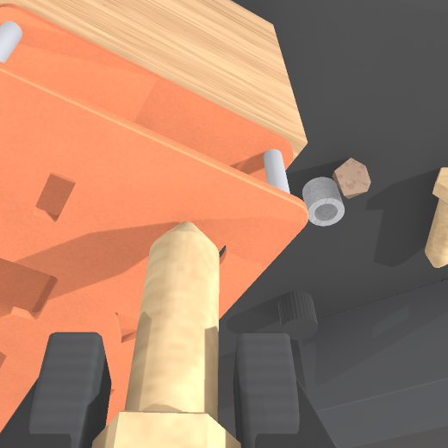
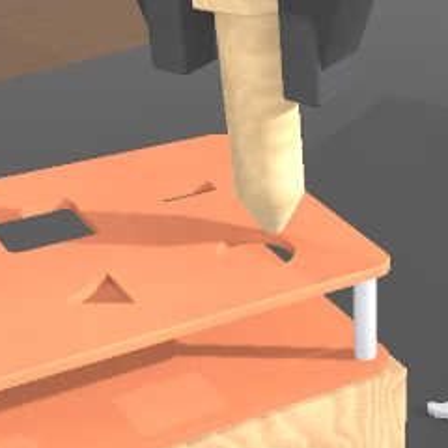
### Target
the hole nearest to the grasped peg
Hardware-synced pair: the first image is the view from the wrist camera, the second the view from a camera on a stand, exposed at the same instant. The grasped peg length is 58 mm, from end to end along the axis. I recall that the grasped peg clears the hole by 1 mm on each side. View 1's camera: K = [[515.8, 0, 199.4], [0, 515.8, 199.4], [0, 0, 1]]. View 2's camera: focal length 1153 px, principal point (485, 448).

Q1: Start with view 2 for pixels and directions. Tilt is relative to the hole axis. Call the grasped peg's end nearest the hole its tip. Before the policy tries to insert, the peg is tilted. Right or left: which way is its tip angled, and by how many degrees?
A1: Right, 1.8 degrees
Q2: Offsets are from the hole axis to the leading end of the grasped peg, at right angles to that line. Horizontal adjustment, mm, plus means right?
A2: -4 mm
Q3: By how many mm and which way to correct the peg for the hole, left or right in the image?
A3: 4 mm left
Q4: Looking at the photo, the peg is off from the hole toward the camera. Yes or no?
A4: No
